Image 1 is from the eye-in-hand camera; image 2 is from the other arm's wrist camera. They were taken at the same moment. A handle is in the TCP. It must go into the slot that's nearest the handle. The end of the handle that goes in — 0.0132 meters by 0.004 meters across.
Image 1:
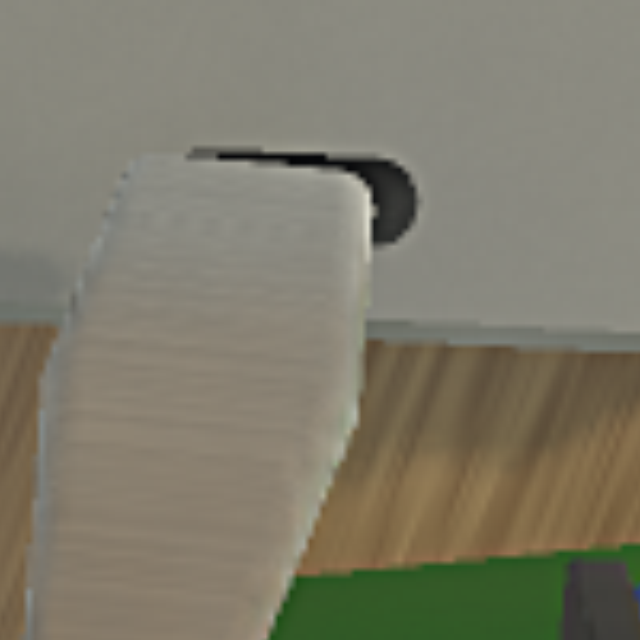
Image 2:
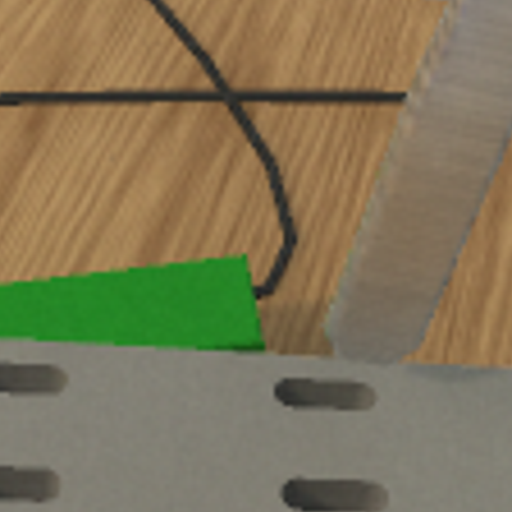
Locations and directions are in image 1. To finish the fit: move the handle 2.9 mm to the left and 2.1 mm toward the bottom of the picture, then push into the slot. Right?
No. That move goes the wrong way. Tilt the handle's rear end 6° to the right and 5° toward the top of the picture, pivoting on its leading end. Move the handle 2.9 mm to the right and 2.1 mm toward the bottom of the picture. Then push it straight in.
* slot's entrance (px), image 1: (290, 198)
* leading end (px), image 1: (249, 183)
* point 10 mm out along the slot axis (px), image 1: (304, 221)
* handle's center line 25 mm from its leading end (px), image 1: (223, 294)
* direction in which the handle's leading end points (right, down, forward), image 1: [0.10, -0.12, 0.99]
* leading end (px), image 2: (363, 356)
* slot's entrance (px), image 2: (325, 394)
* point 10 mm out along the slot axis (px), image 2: (338, 346)
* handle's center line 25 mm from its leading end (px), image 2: (423, 206)
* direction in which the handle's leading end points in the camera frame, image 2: [-0.28, 0.69, 0.66]
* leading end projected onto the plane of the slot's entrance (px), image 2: (348, 406)
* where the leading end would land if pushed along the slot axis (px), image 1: (237, 161)
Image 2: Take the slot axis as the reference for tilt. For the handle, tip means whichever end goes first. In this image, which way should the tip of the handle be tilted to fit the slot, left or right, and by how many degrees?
Right, 4 degrees
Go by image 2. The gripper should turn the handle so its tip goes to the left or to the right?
So the tip goes to the right.
